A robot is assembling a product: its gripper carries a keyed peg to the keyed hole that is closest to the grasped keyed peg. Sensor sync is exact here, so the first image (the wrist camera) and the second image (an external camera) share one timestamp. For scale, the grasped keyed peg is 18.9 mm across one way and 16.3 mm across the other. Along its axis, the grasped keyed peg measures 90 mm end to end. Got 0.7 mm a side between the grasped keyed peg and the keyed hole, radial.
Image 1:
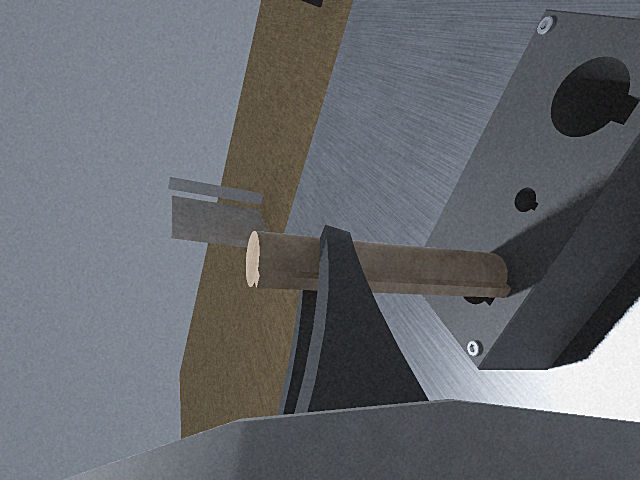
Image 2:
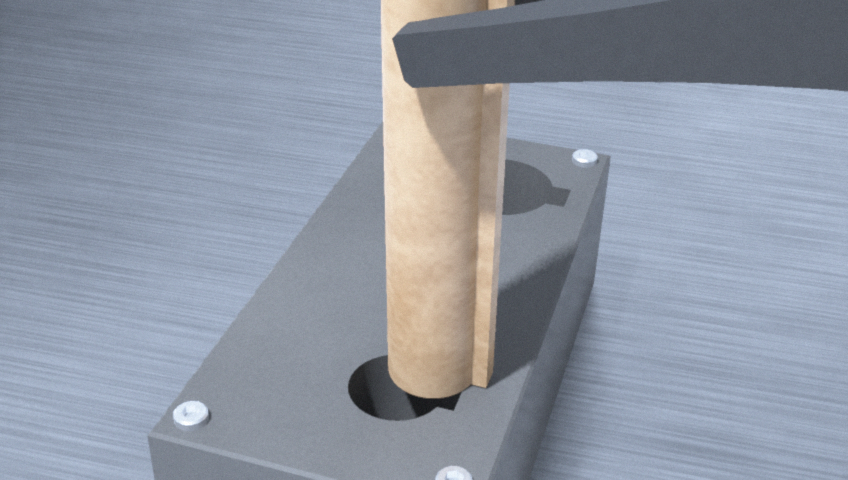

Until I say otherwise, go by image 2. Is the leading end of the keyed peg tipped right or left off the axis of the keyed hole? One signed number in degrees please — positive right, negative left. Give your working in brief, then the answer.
Leading end at (432, 366)
50 mm back along its center line: (436, 131)
If it were straight, that would be at (441, 123)
The difference has a component of 5.3 px left
At about 6.42 px/mm, that's 5.3 / 6.42 = 0.8 mm
Its tail end leans asin(0.8 / 50) = 1° that way, so its leading end points right
Final answer: 1
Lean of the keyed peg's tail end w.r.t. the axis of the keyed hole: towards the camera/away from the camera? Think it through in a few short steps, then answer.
Leading end at (432, 366)
50 mm back along its center line: (436, 131)
If it were straight, that would be at (441, 123)
The difference has a component of 7.9 px towards the camera
At about 3.1 px/mm, that's 7.9 / 3.1 = 2.5 mm
Its tail end leans asin(2.5 / 50) = 3° that way, so its leading end points away from the camera
Final answer: Towards
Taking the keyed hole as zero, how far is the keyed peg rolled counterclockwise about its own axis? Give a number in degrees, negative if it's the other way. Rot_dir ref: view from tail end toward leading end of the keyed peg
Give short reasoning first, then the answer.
Across its leading end, its midline runs from (384, 354) to (482, 378)
Matched to the keyed hole, that would run from (384, 354) to (482, 377)
So it's rolled about 1° clockwise
Final answer: -1
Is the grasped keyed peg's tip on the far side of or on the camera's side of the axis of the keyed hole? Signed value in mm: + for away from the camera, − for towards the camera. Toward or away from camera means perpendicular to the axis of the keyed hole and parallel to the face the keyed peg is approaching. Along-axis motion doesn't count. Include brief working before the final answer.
Image 2: leading end at (432, 366), keyed hole at (397, 386)
Image 1: leading end at (490, 274), keyed hole at (475, 281)
Let g be the gap along the axis, d the offset away from image 2's camera, and s the offset to the right in image 2
s ≈ 6.4 mm
In image 2 it looks 3.7 mm out along the axis: 0.74 g + 0.67 d - 0.01 s = 3.7
In image 1 it looks -3.2 mm across the axis (down is positive): -0.97 d + 0.26 s = -3.2
Solving: g = 0.5 mm, d = 5.0 mm
Final answer: 5.0
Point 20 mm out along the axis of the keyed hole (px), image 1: (434, 277)
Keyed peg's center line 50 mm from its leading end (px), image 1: (373, 266)
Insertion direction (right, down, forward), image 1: [0.91, 0.13, 0.40]
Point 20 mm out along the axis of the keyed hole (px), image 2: (397, 297)
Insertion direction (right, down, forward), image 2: [-0.02, 0.82, 0.57]
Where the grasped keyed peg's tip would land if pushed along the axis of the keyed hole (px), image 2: (432, 368)
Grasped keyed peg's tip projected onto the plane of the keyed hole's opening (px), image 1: (491, 274)
